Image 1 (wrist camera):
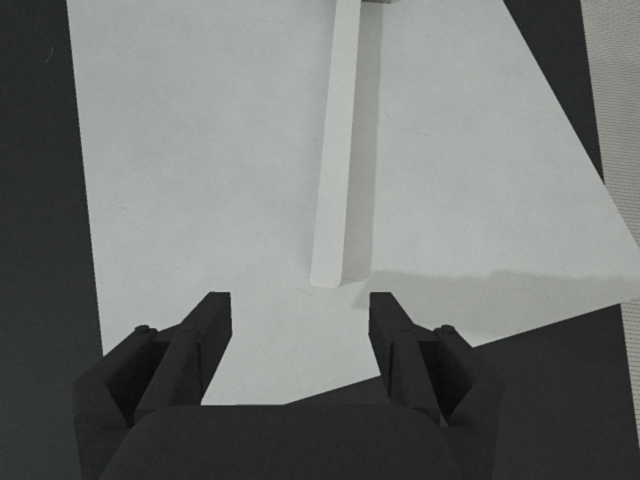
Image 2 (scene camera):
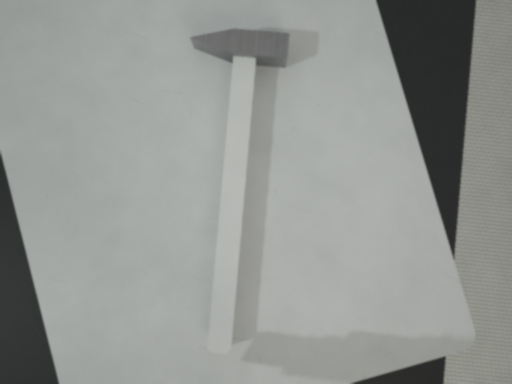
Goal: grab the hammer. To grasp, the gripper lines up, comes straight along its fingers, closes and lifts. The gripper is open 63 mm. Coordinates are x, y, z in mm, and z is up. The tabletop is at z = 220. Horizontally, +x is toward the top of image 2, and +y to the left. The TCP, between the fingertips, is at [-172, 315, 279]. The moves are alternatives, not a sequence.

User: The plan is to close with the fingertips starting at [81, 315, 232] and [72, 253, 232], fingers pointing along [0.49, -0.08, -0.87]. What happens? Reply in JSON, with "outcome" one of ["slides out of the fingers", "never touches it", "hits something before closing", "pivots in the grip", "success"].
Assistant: {"outcome": "success"}

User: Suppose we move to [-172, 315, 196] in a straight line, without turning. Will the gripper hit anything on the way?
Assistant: Yes.

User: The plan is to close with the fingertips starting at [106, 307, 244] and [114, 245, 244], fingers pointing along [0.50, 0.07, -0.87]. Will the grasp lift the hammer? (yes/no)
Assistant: no

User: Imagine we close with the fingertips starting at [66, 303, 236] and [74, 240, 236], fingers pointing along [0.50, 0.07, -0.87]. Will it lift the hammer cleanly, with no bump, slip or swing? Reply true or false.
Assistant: true

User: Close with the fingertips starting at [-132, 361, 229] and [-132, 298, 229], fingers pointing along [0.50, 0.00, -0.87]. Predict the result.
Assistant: A finger hits the hammer on the way in.

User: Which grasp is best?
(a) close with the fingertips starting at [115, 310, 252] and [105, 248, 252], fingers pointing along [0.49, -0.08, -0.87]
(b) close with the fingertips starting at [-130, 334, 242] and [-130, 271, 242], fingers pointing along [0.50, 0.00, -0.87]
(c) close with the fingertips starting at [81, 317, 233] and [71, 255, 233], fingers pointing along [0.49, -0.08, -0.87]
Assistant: (c)

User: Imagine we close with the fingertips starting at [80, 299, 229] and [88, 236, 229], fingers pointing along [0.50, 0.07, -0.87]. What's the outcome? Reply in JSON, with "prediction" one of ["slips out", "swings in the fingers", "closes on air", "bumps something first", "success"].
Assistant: {"prediction": "success"}

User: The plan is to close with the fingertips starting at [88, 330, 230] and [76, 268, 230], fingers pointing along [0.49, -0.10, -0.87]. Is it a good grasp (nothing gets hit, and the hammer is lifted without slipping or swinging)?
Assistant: Yes.

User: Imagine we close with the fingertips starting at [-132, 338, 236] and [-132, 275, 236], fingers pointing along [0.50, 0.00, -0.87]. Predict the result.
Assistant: It swings in the fingers, since they grip too far from its center of mass.

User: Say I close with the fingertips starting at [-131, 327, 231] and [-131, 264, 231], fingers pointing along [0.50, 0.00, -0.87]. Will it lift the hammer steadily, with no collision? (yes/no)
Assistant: no
